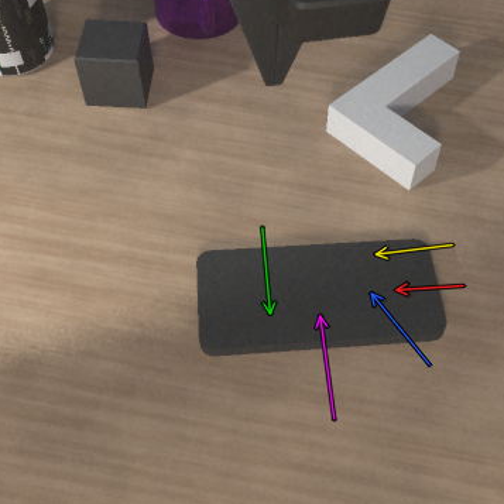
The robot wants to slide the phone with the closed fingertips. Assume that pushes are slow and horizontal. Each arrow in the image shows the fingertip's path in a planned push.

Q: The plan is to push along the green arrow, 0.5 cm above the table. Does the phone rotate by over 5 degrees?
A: Yes
